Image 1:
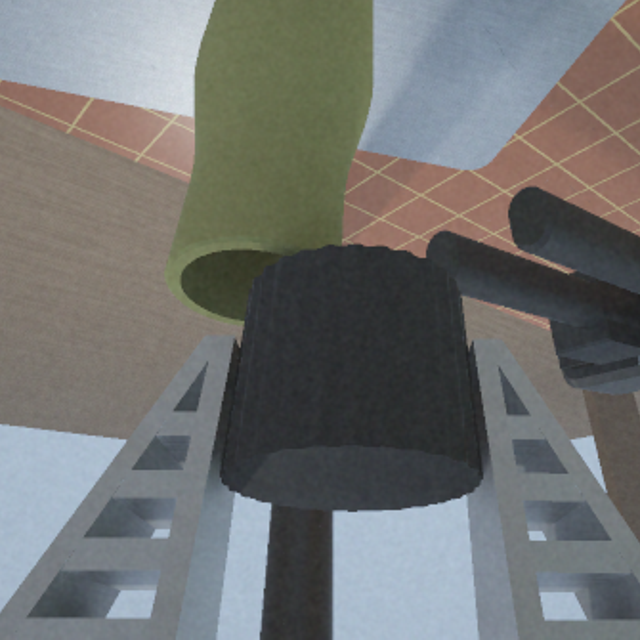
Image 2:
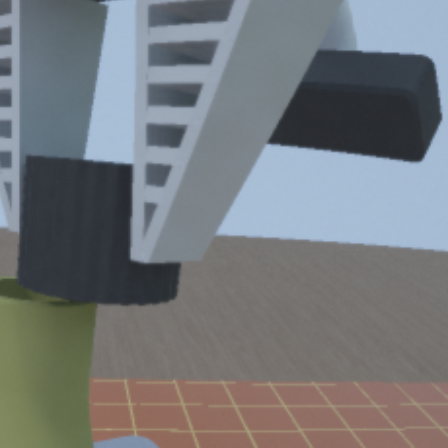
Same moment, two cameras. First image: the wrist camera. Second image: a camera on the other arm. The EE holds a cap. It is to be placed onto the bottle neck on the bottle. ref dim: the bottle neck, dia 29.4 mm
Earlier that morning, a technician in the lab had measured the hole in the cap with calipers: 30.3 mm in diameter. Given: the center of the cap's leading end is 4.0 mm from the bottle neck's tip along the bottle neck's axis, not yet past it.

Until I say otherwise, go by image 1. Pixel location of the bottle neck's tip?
(253, 289)
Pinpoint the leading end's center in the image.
(355, 303)
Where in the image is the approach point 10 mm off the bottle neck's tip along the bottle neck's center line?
(244, 345)
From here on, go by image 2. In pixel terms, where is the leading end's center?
(97, 286)
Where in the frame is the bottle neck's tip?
(33, 289)
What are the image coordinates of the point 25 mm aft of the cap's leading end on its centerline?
(107, 167)
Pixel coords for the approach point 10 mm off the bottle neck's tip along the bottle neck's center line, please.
(37, 245)
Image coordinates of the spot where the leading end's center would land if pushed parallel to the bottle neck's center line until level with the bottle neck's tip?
(95, 304)
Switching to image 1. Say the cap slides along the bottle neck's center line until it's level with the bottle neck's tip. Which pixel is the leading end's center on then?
(356, 281)
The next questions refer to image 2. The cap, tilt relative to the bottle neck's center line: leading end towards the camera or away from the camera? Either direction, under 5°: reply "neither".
neither
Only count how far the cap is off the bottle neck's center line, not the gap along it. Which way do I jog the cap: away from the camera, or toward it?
away
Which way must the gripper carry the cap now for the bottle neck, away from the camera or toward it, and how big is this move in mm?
Away from the camera, 11.0 mm.
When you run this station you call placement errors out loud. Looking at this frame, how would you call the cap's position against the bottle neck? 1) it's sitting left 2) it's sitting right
2
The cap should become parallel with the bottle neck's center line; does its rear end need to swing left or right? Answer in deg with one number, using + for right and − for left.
0
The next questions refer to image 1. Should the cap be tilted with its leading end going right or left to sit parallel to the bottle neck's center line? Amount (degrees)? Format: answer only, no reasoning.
0°
